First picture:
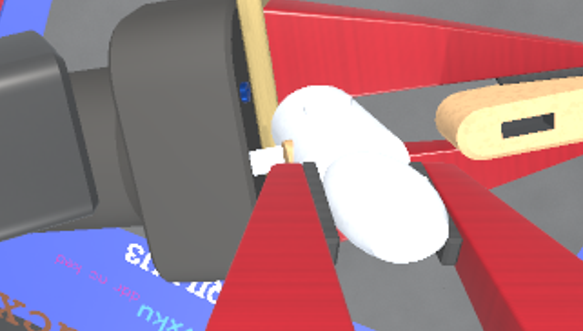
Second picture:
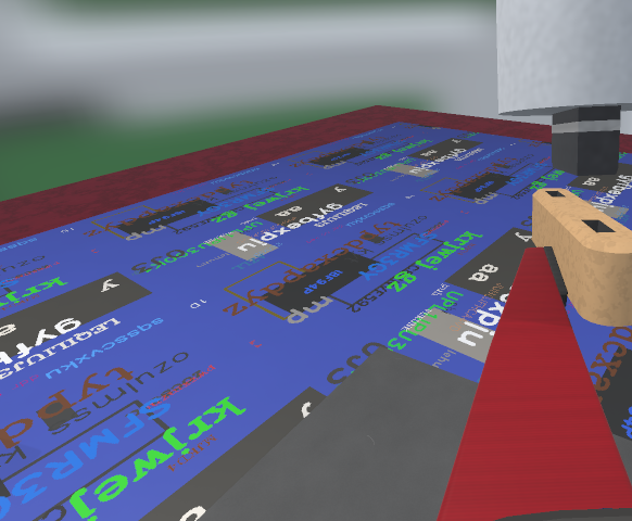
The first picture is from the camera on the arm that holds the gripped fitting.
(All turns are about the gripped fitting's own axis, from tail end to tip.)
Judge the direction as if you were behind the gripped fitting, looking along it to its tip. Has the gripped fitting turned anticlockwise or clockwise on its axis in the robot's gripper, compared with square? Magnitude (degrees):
Anticlockwise, 11 degrees
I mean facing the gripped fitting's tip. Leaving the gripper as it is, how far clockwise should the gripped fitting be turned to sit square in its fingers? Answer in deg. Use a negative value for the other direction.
-11
